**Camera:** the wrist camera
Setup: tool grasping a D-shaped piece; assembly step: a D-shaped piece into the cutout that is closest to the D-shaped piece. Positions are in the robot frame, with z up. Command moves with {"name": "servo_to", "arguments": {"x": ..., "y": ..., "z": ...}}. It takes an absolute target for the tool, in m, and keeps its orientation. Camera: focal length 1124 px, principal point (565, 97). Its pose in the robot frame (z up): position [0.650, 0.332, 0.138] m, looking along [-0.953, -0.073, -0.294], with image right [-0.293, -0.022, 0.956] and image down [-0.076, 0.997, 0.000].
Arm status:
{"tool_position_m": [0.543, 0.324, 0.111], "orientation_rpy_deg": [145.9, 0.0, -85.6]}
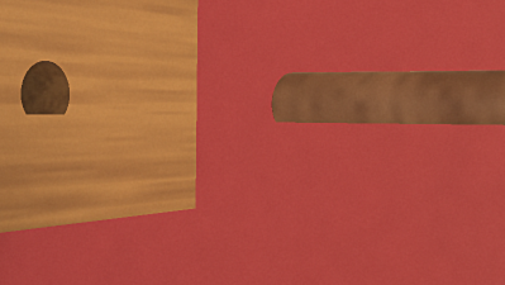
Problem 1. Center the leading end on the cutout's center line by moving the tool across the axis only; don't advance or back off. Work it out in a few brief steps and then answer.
Now at [0.543, 0.324, 0.111]
Move by [0.001, -0.001, 0.000]
x: 0.543 + 0.001 = 0.544
y: 0.324 - 0.001 = 0.323
z: 0.111 + 0.000 = 0.111
So: {"name": "servo_to", "arguments": {"x": 0.544, "y": 0.323, "z": 0.111}}
